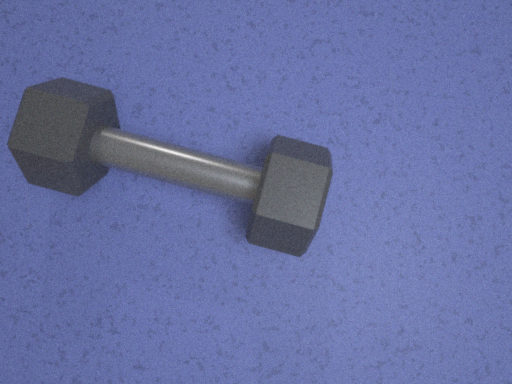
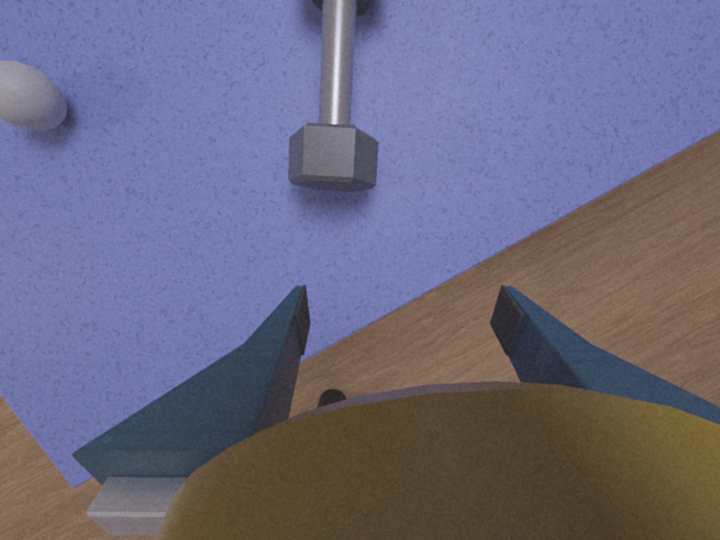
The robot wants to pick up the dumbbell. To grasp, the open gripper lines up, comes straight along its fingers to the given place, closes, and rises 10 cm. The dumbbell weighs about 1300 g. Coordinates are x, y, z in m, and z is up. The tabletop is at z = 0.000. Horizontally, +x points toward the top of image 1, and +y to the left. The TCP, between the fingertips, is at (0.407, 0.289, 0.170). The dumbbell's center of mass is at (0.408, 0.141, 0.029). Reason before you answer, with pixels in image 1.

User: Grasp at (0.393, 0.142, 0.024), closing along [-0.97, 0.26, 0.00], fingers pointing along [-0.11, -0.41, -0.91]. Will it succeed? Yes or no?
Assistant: Open fingertips: (163, 241) and (191, 143)
Their height above the table: 0.024 m
Way in: clear.
The fingers overlap it by 0.023 m from their tips.
Width at the pads: 0.023 m
Once gripped, the pads press on it head-on.
Weight: about 1300 g
Center of mass: (178, 165)
The pads can hold that.
Answer: Yes
